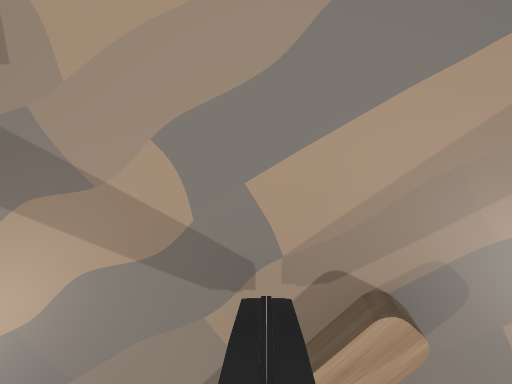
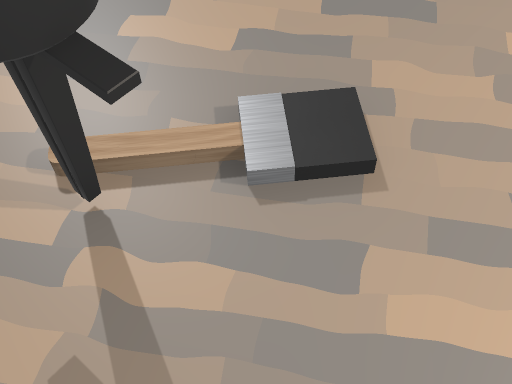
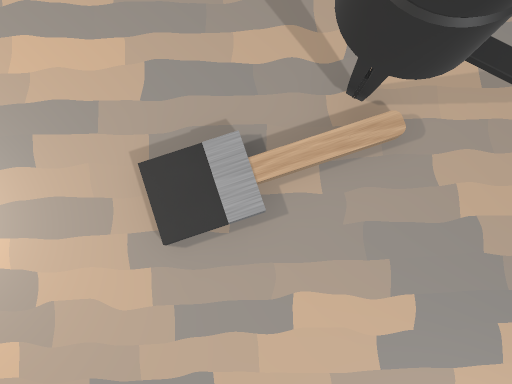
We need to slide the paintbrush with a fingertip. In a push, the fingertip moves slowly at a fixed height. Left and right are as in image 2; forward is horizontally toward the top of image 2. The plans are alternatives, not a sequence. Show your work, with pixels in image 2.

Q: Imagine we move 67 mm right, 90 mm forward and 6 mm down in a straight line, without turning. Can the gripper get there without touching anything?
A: Path of the gripper's tip: (88, 193) to (219, 83)
Height above the table: 8 mm to 2 mm
After 18 mm, a finger hits the paintbrush at (108, 157).
Answer: No

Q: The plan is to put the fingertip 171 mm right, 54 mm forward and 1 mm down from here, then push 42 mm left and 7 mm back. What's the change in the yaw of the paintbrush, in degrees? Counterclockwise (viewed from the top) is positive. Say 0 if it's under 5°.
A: Center of mass: (247, 139)
Path: (393, 117) to (321, 127)
The line of the push goes through the center of mass.
That leaves almost no lever to turn it.
Answer: 0

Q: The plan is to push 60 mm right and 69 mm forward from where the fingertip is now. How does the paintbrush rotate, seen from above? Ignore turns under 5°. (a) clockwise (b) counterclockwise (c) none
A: Center of mass: (247, 139)
Path: (88, 193) to (206, 99)
Looking along the push, its line passes 39 mm left of the center of mass.
Pushing on the left turns it clockwise.
Answer: a

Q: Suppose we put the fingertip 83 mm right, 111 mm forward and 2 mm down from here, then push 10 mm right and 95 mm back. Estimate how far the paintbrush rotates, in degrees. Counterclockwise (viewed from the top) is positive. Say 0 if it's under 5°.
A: Center of mass: (247, 139)
Path: (246, 56) to (262, 169)
Looking along the push, its line passes 6 mm left of the center of mass.
Pushing on the left turns it clockwise.
Answer: -28

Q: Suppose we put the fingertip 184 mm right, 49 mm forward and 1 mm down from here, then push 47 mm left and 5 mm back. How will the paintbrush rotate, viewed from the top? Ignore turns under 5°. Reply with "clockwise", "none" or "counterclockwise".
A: Center of mass: (247, 139)
Path: (418, 122) to (337, 130)
The line of the push goes through the center of mass.
That leaves almost no lever to turn it.
Answer: none

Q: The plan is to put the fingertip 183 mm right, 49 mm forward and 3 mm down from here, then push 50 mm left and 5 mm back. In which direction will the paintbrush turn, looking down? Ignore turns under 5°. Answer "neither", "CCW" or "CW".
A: Center of mass: (247, 139)
Path: (415, 124) to (331, 132)
The line of the push goes through the center of mass.
That leaves almost no lever to turn it.
Answer: neither
